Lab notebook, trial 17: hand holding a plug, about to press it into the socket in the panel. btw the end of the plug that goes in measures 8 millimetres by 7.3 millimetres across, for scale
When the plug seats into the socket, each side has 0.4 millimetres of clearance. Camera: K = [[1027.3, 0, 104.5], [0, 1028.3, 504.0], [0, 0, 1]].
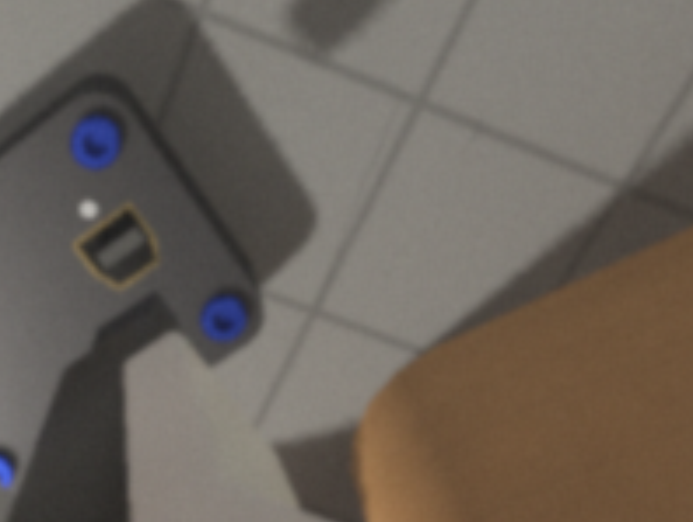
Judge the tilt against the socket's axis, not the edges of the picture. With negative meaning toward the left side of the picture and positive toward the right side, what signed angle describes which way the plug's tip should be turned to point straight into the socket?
-4.8°

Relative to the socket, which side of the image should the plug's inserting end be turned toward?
Left

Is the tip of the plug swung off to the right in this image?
Yes.

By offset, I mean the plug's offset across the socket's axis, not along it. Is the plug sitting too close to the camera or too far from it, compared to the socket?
Too far

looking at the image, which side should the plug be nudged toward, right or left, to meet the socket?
left

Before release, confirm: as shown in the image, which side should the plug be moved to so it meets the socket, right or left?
Left

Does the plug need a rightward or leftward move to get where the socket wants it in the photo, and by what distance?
Leftward, 3.5 mm
